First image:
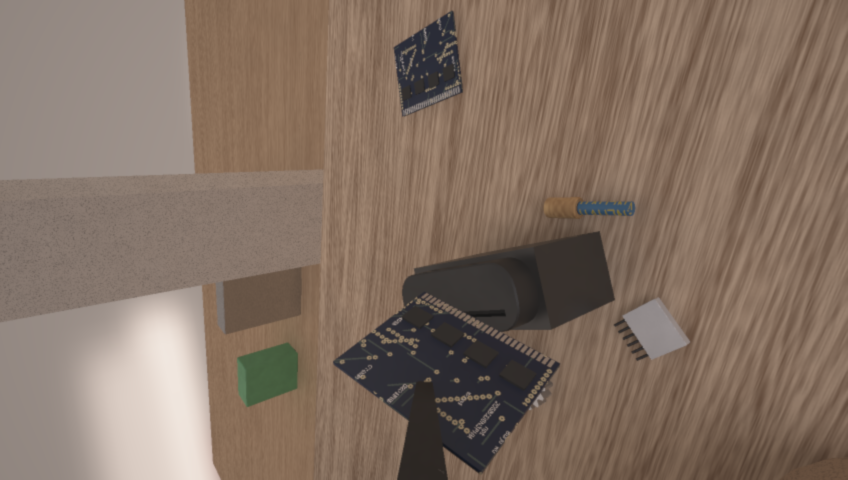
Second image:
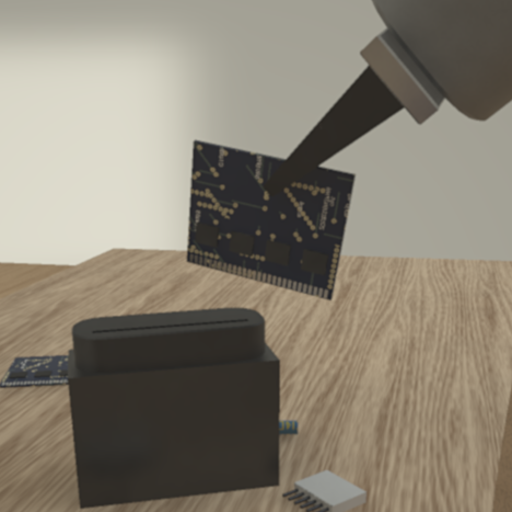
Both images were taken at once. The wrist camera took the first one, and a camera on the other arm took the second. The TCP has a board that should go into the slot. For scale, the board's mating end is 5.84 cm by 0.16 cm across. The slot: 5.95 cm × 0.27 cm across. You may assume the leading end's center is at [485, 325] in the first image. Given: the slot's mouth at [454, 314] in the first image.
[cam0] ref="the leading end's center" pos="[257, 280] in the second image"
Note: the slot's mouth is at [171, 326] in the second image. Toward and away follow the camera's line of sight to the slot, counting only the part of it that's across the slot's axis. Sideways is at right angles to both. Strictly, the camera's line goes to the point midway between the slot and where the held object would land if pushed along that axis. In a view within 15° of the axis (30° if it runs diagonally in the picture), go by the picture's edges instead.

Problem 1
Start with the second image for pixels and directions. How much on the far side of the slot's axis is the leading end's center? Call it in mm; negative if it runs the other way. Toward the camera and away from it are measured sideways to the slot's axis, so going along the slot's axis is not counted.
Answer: 5
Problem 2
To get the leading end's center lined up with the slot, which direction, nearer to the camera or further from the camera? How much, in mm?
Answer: 5 mm nearer
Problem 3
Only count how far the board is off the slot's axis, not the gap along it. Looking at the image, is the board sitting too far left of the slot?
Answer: No
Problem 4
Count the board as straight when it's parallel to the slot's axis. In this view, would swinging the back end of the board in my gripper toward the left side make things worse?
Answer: No
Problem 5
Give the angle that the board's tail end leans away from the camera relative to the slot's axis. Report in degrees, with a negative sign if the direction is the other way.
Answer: -16
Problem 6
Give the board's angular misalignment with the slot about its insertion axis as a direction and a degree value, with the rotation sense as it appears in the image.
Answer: clockwise 33 deg
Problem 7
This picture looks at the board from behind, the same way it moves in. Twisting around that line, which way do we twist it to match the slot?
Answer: Counterclockwise.
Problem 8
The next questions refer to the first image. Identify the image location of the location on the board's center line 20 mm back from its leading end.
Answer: [453, 356]
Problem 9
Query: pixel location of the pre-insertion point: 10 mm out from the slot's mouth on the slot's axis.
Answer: [438, 320]
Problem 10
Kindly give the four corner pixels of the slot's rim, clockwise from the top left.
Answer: [413, 313], [504, 309], [506, 316], [415, 319]
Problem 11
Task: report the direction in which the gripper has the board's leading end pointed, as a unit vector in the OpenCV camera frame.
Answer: [0.63, -0.41, 0.66]
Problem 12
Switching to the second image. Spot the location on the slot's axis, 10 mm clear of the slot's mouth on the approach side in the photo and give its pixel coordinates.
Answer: [170, 300]
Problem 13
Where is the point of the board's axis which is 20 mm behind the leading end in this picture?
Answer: [263, 231]
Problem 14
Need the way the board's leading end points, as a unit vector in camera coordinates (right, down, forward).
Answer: [-0.07, 0.82, 0.57]
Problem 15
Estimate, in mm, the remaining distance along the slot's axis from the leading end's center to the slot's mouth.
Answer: 16 mm
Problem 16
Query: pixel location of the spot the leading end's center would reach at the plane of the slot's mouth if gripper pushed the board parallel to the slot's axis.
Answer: [257, 320]
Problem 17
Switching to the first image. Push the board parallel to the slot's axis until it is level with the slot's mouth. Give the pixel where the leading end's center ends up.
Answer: [512, 314]
